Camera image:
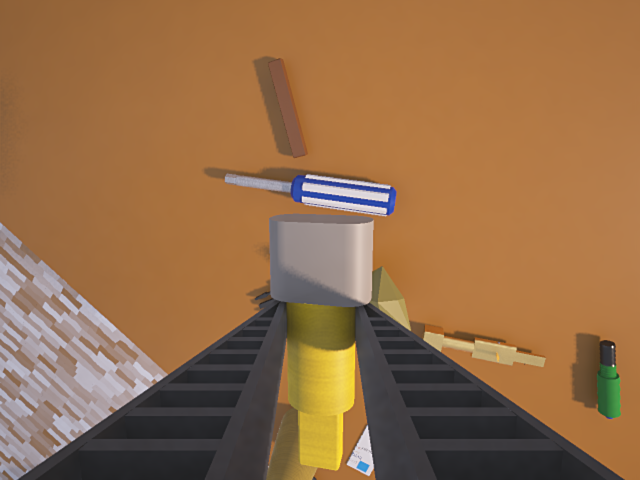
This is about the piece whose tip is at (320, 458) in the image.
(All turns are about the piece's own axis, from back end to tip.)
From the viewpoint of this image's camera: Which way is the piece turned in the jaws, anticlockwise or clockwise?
Clockwise
